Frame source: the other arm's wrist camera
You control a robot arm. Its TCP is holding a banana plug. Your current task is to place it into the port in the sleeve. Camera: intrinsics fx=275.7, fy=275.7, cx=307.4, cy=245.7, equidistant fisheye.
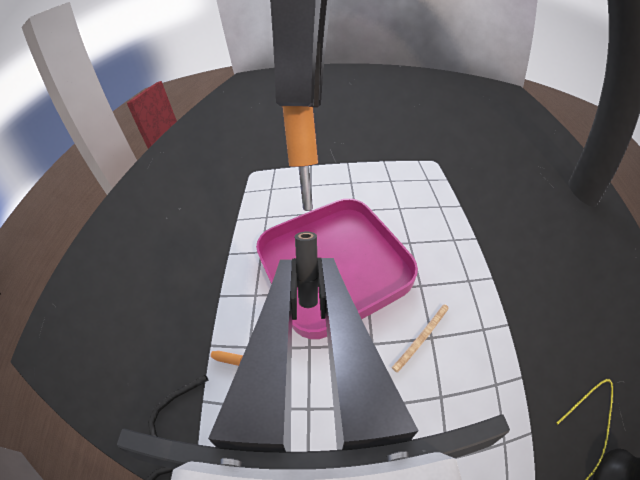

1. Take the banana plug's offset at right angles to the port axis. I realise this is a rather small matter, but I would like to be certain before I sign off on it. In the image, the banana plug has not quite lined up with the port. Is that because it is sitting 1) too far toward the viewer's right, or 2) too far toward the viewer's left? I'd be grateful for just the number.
1
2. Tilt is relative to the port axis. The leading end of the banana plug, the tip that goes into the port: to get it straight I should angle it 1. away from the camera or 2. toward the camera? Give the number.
1
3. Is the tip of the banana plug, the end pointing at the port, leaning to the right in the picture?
Yes
